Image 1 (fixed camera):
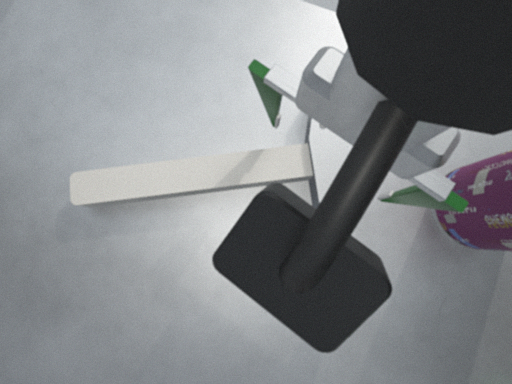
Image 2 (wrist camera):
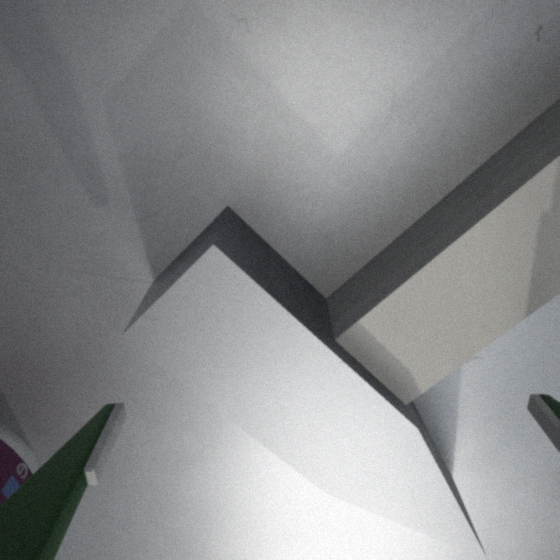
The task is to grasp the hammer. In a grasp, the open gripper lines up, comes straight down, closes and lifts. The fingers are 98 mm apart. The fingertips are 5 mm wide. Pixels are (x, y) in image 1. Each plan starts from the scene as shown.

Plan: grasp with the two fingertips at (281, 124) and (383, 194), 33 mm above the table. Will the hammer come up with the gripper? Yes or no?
No

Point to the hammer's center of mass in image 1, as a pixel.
(313, 165)

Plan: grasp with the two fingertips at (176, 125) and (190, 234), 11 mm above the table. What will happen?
It swings in the fingers, since they grip too far from its center of mass.
